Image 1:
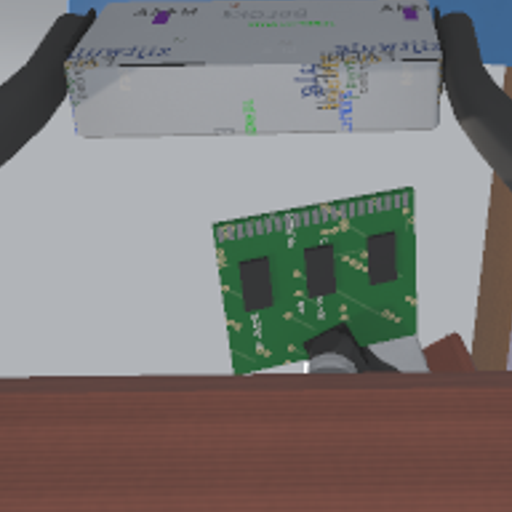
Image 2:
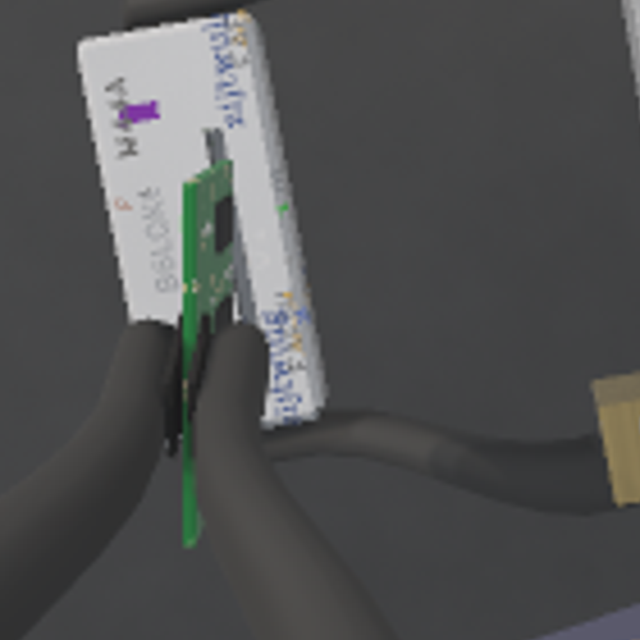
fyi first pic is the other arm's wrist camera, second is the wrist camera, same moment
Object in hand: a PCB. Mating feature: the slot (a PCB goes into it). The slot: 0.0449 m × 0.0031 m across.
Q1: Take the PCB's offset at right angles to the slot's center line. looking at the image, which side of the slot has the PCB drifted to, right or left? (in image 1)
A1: right

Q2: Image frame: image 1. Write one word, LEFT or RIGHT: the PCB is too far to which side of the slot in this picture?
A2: RIGHT

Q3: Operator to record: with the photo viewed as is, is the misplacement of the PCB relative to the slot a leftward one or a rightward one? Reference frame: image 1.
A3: Rightward

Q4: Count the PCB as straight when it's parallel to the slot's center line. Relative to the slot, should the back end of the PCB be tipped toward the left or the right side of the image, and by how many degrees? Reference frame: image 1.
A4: Toward the left side, 2 degrees

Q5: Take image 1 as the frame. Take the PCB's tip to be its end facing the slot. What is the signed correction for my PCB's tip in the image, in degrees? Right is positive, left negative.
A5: 2°

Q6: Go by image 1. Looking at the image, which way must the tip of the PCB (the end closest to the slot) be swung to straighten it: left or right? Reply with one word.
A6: right
